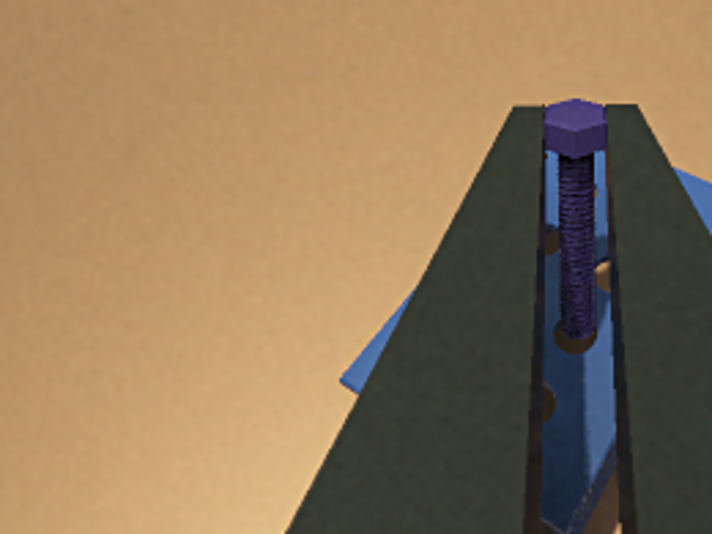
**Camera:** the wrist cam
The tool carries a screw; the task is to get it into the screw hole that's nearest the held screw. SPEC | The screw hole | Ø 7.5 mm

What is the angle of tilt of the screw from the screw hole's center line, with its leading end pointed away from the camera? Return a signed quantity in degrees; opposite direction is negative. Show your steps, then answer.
If it were straight, the screw would be seen about 29° from end-on
It's seen about 49° from end-on
Its top leans 49 - 29 = 20° farther from the camera, so its leading end points closer to the camera
Answer: -20
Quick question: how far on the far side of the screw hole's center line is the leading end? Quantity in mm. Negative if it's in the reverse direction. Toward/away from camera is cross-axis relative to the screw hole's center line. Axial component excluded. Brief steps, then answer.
Leading end at (578, 327), screw hole at (575, 333)
Gap along the axis ≈ 2.2 mm
Pushed straight in, it lands at (578, 334)
Its miss has a component of 1.2 px closer to the camera
Scale that way ≈ 5.56 px/mm
Offset = 1.2 / 5.56 = 0.2 mm
Answer: -0.2
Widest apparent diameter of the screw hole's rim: 44 px
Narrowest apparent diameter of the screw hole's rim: 41 px
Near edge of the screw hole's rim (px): (575, 354)
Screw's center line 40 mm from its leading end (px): (575, 113)
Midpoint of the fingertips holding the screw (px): (575, 124)
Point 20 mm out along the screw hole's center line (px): (574, 265)
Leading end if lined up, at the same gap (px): (575, 326)
